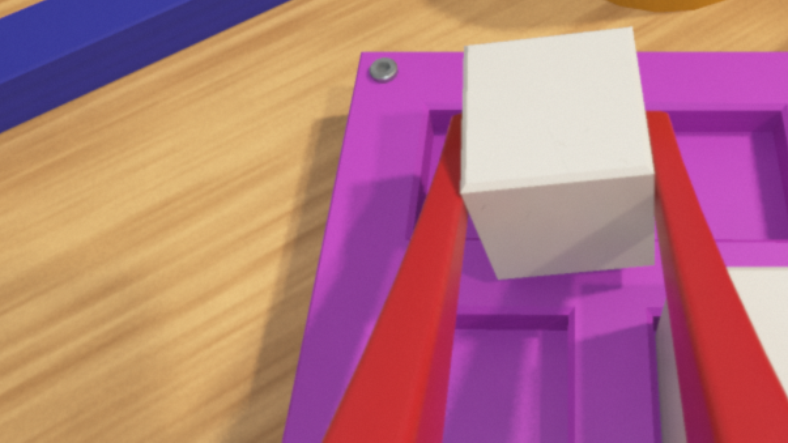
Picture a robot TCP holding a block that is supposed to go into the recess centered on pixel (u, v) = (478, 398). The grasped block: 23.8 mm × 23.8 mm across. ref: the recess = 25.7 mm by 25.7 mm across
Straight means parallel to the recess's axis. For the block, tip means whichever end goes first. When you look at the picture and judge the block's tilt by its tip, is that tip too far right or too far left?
The tip is too far right.

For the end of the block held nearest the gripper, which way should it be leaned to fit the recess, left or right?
right

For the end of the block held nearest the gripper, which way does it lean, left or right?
left

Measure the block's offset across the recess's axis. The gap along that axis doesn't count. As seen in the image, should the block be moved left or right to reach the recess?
Left

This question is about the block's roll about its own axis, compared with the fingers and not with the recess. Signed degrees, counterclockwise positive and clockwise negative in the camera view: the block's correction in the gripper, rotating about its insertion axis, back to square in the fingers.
-2.6°

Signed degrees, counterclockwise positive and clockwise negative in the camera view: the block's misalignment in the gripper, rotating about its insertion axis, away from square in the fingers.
2.6°

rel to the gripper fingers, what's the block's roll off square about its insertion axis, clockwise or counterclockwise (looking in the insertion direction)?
counterclockwise

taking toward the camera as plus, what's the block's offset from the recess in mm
-26.9 mm

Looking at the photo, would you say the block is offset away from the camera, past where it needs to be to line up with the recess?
Yes

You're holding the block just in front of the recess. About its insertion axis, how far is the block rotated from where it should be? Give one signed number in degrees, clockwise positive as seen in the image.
-3.7°

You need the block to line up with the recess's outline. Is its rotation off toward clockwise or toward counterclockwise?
It's off toward counterclockwise.

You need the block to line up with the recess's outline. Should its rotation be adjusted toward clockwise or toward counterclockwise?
It should be adjusted toward clockwise.
